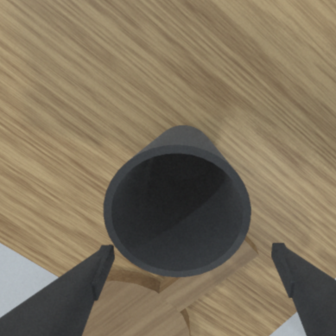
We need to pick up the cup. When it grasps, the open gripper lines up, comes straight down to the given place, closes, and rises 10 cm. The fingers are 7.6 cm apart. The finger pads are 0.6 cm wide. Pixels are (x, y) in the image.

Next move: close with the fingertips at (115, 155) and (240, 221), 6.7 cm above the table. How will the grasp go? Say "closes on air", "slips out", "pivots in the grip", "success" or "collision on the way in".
success
